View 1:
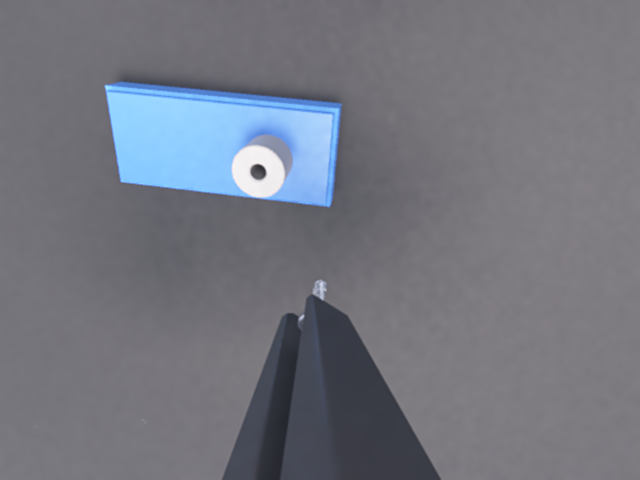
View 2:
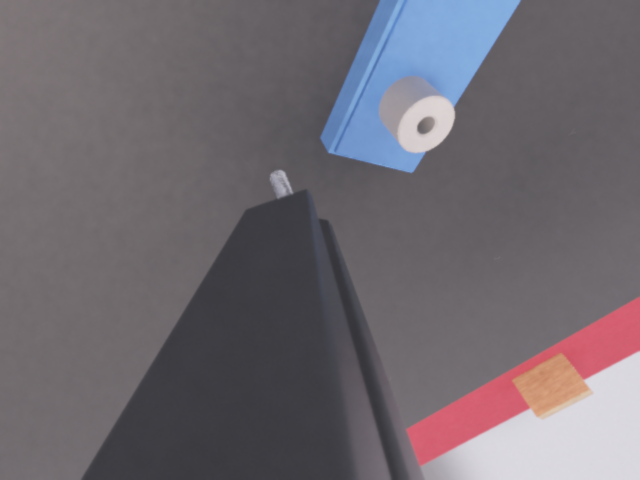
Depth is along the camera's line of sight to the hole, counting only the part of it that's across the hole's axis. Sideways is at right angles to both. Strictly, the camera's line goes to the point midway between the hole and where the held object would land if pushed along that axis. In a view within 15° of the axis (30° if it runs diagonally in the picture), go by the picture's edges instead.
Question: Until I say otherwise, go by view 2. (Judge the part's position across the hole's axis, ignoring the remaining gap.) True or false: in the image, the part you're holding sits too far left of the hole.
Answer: True
